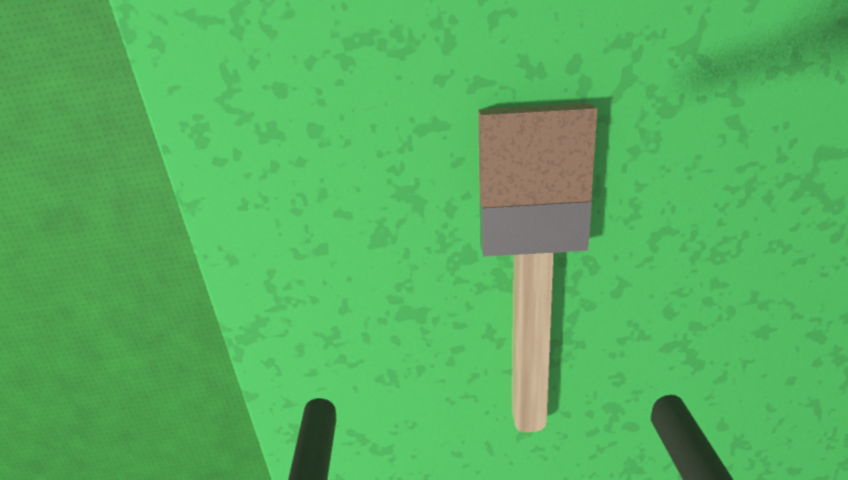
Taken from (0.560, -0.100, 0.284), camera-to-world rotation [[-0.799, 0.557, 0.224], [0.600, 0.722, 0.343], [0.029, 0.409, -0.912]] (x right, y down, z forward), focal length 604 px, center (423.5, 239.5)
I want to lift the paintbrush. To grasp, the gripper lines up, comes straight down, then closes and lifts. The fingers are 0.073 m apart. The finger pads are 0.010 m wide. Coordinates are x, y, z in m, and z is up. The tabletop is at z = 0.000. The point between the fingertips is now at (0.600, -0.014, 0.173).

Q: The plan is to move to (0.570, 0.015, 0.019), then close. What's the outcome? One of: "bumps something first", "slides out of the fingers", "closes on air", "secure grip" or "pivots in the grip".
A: closes on air

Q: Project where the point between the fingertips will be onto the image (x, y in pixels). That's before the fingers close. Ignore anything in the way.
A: (536, 198)

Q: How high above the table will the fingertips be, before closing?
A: 0.019 m

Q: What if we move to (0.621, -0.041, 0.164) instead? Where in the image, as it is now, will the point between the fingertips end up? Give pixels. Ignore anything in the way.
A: (354, 358)
